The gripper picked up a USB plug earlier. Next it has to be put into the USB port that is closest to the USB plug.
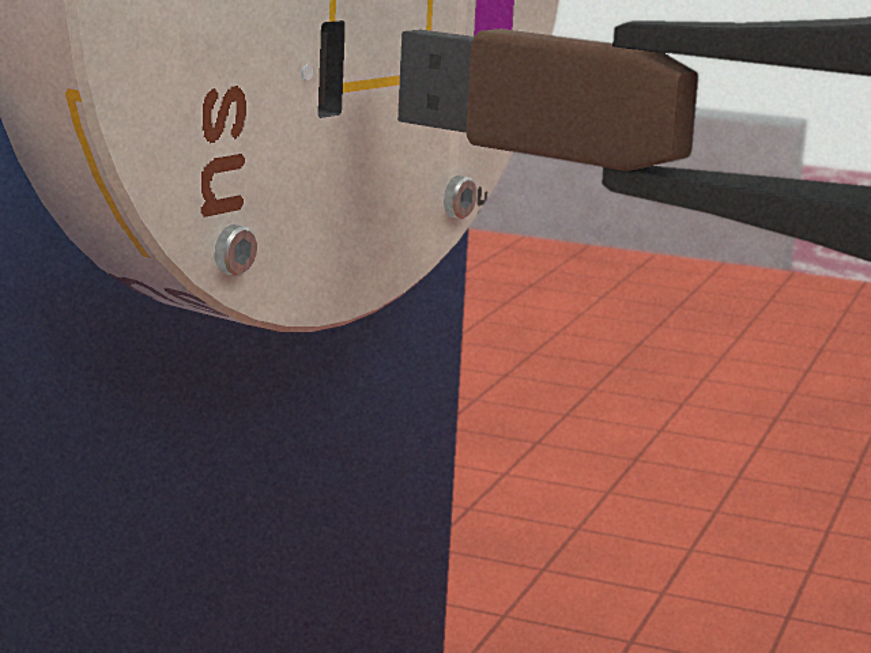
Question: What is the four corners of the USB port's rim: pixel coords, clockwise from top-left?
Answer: (321, 22), (345, 20), (341, 114), (317, 118)
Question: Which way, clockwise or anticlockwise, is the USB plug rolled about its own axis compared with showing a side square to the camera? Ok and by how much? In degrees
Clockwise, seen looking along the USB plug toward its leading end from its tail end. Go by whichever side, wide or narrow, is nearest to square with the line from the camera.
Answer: 9.3 degrees anticlockwise
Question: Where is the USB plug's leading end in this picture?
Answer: (408, 75)
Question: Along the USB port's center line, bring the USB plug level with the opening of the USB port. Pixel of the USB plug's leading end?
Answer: (354, 67)
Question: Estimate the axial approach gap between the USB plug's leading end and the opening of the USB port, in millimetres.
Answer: 9
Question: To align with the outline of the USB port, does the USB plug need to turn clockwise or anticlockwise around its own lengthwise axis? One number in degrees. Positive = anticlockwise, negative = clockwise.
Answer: 0.0
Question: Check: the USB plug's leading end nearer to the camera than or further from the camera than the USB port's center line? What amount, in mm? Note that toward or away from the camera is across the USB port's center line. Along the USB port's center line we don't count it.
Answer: 5 mm further
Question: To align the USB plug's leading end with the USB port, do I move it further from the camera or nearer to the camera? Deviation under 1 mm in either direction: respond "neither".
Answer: nearer
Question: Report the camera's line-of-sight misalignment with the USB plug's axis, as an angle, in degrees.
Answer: 55.0
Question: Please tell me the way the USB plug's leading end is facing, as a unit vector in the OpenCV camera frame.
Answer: [-0.82, -0.19, 0.54]
